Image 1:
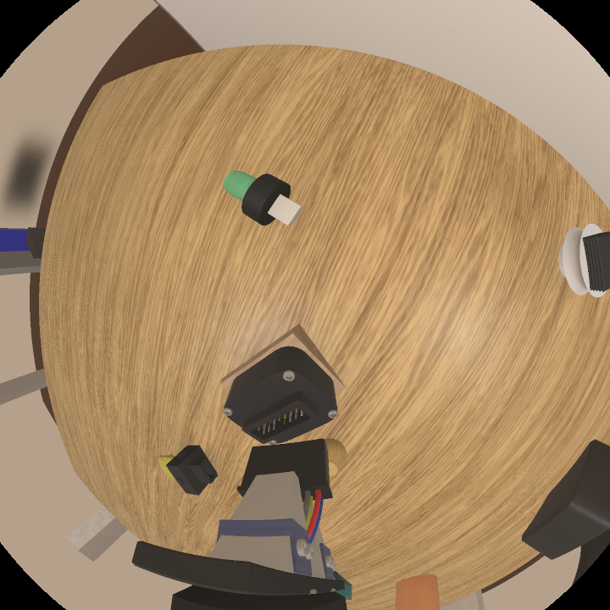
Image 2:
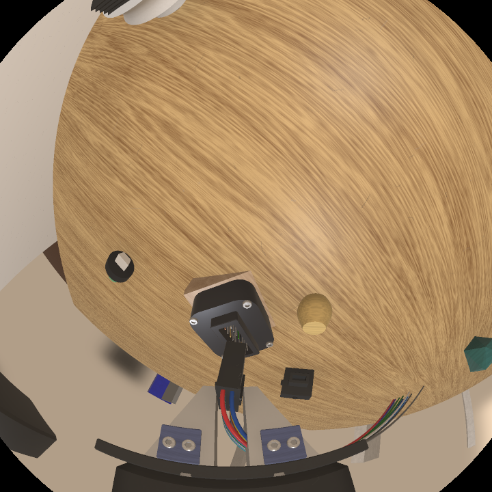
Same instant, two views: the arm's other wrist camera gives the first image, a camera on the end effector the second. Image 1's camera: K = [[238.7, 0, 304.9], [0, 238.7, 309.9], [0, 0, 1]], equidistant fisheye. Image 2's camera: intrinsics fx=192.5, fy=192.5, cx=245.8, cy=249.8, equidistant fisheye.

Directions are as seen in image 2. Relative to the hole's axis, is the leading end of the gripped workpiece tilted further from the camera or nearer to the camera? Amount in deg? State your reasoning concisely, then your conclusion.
Leading end at [235, 359]
20 mm back along its center line: [230, 388]
If it were straight, that would be at [237, 388]
The difference has a component of 0.3 px nearer to the camera
At about 0.67 px/mm, that's 0.3 / 0.67 = 0.4 mm
Its tail end leans asin(0.4 / 20) = 1° that way, so its leading end points further from the camera
Answer: 1° further
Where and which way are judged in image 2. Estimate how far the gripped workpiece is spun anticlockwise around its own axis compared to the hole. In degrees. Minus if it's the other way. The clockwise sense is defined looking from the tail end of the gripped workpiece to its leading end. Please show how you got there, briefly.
Across its leading end, its midline runs from [226, 358] to [244, 360]
Matched to the hole, that would run from [227, 360] to [244, 358]
So it's rolled about 25° clockwise
Answer: -25
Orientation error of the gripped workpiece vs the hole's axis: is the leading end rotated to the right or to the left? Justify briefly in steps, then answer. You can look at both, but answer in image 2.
Leading end at [235, 359]
20 mm back along its center line: [230, 388]
If it were straight, that would be at [237, 388]
The difference has a component of 7.2 px to the left
At about 1.88 px/mm, that's 7.2 / 1.88 = 3.8 mm
Its tail end leans asin(3.8 / 20) = 11° that way, so its leading end points to the right
Answer: Right
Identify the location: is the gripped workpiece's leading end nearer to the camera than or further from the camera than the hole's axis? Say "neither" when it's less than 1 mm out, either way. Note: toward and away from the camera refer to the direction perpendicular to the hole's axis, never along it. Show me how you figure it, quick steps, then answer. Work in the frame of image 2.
Image 2: leading end at [235, 359], hole at [237, 342]
Image 1: leading end at [289, 450], hole at [278, 425]
Let g be the gap along the axis, d the offset away from image 2's camera, and s the offset to the right in image 2
s ≈ -1.7 mm
In image 2 it looks 10.5 mm out along the axis: 0.8 g + 0.59 d = 10.5
In image 1 it looks 6.4 mm across the axis (right is positive): -0.91 d + 0.42 s = 6.4
Solving: g = 18.9 mm, d = -7.8 mm
Answer: Nearer
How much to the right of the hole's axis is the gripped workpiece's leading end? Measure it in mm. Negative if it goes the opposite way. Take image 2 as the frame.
-1.7
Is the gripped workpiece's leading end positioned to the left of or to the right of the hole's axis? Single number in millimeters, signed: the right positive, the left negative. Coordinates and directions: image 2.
-1.7
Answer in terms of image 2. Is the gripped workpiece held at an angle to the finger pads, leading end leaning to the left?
No
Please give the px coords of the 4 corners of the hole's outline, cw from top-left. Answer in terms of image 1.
[249, 431], [297, 407], [311, 418], [263, 440]
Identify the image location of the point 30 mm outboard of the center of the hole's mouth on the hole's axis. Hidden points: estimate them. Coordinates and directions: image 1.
[274, 472]
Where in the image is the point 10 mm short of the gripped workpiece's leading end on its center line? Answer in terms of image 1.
[287, 465]
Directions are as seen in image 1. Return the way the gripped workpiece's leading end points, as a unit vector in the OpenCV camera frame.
[0.03, -0.24, 0.97]
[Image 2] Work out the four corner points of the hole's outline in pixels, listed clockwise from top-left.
[217, 329], [233, 324], [253, 353], [239, 356]
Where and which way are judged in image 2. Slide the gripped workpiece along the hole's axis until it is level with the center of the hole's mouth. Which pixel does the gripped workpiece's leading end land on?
[234, 335]
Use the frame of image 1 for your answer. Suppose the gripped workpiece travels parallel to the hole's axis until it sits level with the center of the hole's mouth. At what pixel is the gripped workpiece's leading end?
[291, 421]
